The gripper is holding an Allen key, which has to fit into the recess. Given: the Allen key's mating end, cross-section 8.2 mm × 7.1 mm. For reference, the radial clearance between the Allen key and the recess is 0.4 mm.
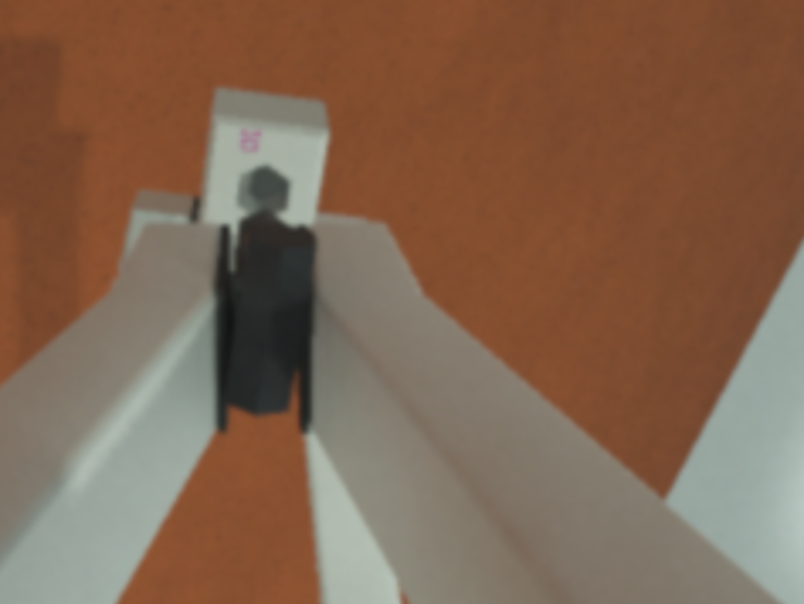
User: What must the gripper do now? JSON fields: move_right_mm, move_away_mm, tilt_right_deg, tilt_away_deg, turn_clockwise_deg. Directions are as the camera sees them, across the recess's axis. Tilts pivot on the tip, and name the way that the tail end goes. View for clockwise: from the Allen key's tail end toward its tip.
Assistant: {"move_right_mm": 0.0, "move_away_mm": -0.1, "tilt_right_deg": 0, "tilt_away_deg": 1, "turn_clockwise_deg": 0}
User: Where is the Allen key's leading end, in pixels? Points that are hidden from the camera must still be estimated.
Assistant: [262, 234]
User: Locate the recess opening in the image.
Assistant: [262, 192]
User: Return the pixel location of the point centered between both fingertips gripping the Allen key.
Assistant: [264, 288]
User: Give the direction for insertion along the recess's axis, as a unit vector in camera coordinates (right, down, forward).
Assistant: [0.06, -0.38, 0.92]
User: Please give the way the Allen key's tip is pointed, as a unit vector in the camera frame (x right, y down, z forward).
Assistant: [0.06, -0.37, 0.93]
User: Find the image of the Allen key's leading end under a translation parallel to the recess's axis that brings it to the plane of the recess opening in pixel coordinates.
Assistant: [262, 193]
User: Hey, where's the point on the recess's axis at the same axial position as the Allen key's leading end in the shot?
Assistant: [262, 234]
